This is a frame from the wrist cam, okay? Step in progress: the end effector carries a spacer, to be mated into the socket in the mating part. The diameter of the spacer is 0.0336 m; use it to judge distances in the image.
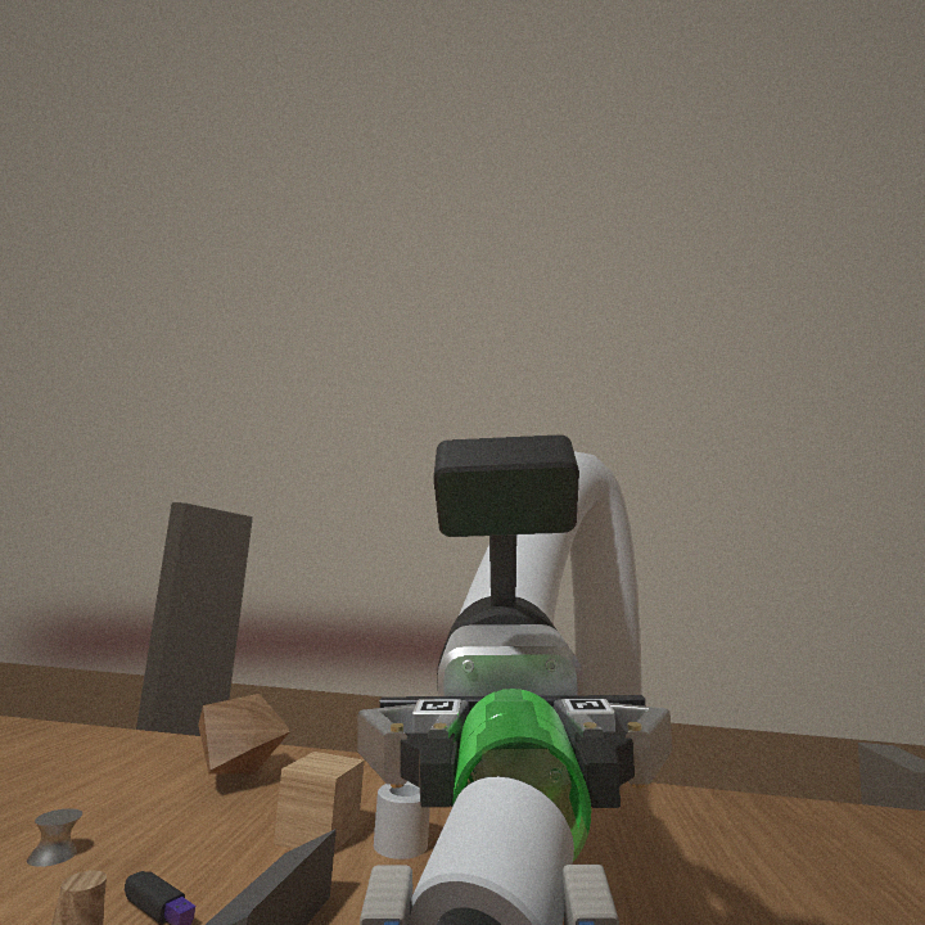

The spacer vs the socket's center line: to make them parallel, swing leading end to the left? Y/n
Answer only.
Yes
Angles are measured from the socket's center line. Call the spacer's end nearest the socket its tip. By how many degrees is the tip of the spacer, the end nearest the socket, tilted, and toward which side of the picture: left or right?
17.4° to the right
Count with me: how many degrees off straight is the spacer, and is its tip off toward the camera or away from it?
15.0 degrees, toward the camera.
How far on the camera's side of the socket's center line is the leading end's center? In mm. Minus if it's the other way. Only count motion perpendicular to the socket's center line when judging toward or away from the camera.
-2.6
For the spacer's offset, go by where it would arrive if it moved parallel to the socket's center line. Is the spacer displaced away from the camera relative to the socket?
Yes
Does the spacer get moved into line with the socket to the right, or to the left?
right
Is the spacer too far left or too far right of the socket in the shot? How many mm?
Left, 3.6 mm
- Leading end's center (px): (510, 834)
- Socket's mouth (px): (521, 809)
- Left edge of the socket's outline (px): (461, 813)
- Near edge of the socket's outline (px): (515, 746)
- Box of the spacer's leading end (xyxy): [452, 777, 573, 890]
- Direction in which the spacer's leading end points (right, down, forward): [0.32, -0.16, 0.93]
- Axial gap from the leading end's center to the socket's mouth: 7.4 mm
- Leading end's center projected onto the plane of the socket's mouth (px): (509, 820)
